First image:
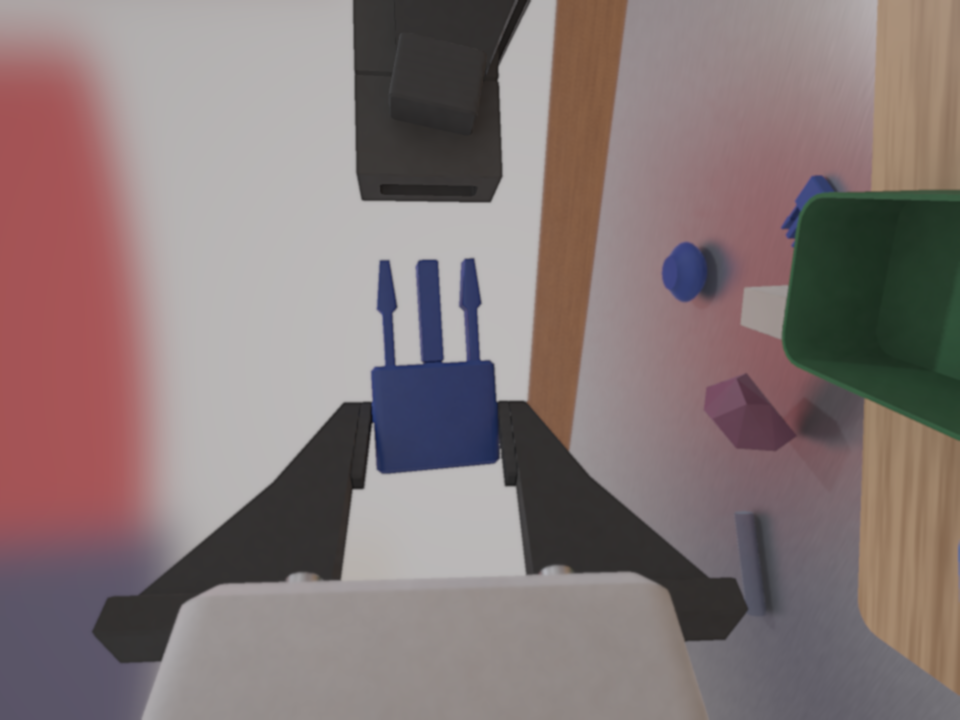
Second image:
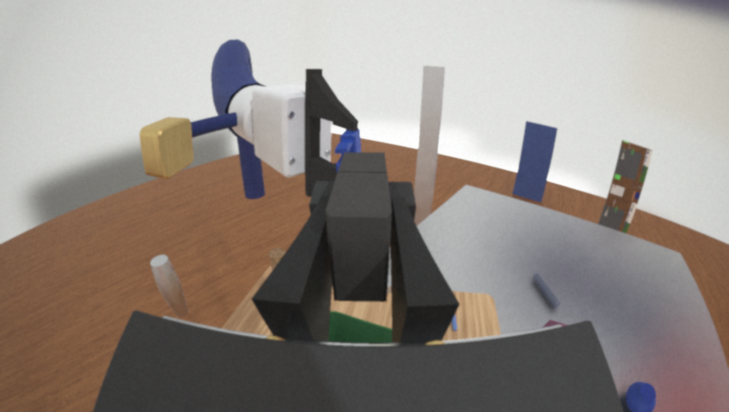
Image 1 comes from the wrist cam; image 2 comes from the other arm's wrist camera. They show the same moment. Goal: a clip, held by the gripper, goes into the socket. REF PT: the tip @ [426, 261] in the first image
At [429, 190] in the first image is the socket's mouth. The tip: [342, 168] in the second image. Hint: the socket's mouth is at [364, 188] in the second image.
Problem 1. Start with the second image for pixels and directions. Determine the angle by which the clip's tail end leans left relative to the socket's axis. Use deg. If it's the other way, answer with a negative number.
-4.3
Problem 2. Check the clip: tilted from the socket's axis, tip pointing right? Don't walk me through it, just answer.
No
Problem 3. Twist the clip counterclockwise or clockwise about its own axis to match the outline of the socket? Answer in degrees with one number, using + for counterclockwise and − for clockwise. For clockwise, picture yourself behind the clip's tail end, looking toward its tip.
+2.8
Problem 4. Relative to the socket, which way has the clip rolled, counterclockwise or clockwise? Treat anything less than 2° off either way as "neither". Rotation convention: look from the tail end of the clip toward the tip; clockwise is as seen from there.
Clockwise
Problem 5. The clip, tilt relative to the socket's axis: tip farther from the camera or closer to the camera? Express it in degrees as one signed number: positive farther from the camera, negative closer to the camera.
-1.1
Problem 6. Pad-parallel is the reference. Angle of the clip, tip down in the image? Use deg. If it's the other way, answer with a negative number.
-3.1
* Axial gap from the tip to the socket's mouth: 2.03 cm
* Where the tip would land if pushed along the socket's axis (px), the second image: [337, 184]
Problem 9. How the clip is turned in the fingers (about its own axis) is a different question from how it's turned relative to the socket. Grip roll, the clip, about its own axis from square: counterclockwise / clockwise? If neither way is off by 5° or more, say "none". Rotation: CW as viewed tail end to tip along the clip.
Clockwise
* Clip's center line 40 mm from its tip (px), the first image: [437, 446]
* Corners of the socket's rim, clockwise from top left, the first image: [379, 183], [478, 185], [474, 196], [380, 194]
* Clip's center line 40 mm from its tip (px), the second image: [353, 148]
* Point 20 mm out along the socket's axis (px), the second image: [365, 171]
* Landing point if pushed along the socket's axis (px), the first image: [423, 170]
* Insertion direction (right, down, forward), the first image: [-0.03, -1.00, 0.07]
